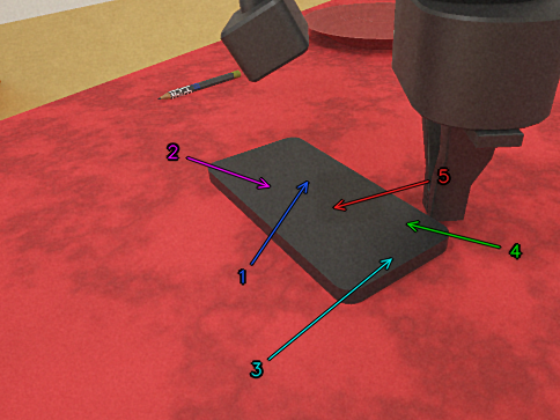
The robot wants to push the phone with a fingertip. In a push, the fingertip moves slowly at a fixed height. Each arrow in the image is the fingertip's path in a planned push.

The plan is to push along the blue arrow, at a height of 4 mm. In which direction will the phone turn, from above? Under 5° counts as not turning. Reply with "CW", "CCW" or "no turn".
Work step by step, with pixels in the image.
The push goes from [251, 263] to [307, 182].
In the image, it goes mostly up.
The center of mass is at [314, 201].
The push's line passes left of the center of mass.
Pushing up, left of the center of mass, turns it clockwise.
Answer: CW
